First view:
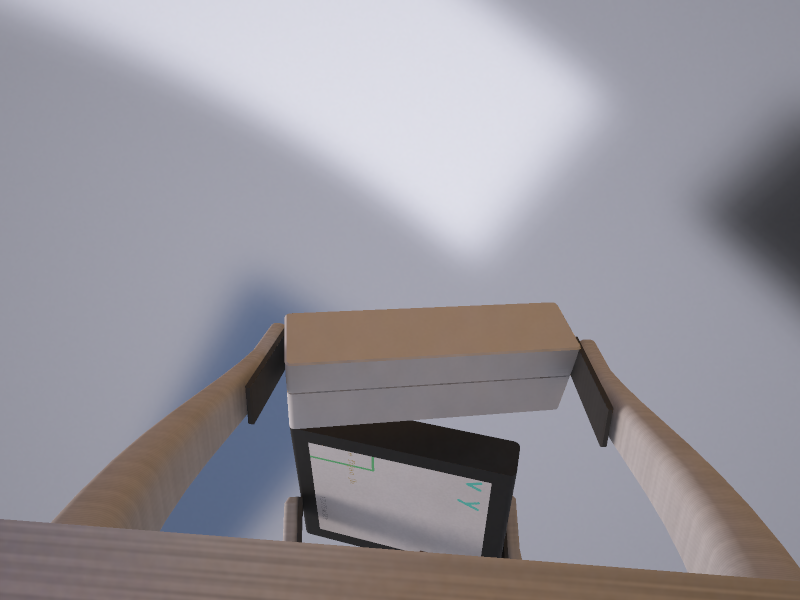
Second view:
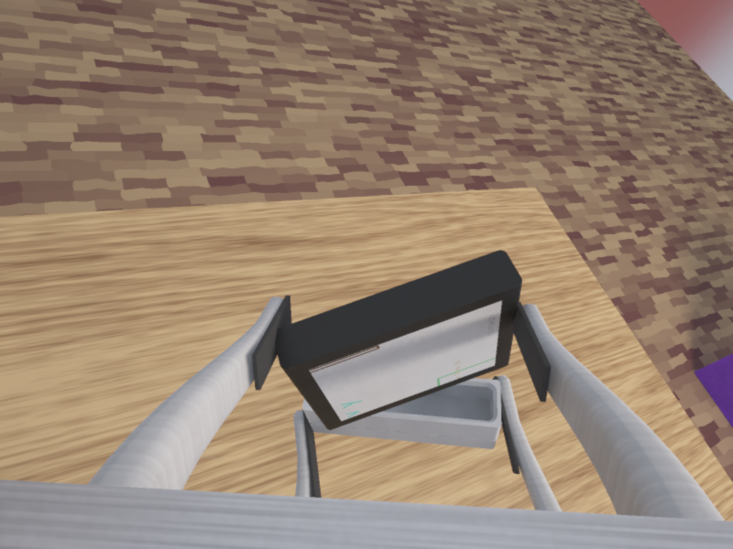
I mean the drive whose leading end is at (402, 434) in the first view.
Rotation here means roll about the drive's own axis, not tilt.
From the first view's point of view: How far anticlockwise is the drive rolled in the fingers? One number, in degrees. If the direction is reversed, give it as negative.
-21
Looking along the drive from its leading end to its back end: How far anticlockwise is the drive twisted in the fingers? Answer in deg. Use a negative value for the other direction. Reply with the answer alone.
-21
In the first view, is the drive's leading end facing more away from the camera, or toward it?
Toward
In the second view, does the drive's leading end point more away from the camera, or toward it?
Away
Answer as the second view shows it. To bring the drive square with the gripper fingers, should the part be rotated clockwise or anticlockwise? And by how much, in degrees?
Clockwise, 21 degrees
